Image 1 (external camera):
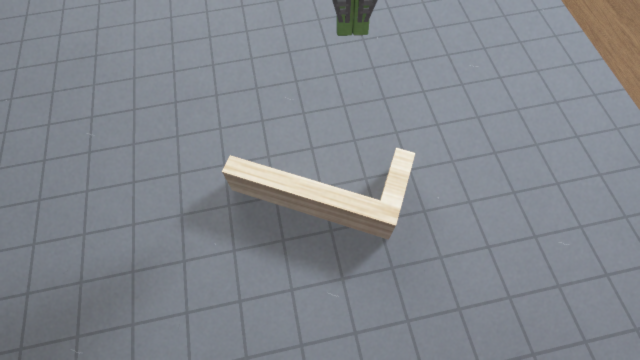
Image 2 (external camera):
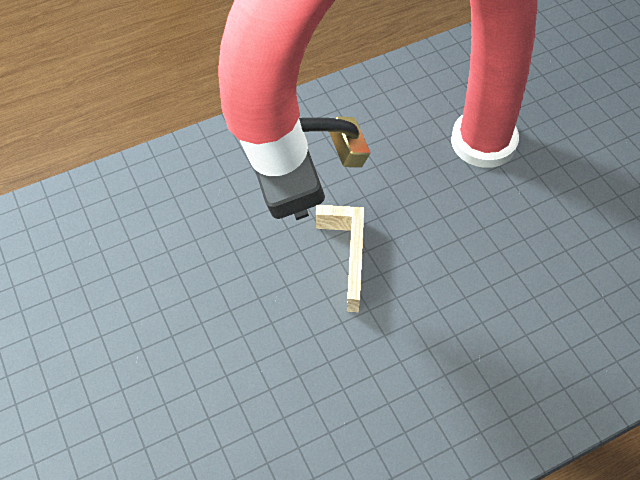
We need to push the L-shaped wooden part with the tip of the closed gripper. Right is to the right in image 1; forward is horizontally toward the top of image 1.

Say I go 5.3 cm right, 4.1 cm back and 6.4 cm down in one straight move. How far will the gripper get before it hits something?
All the way
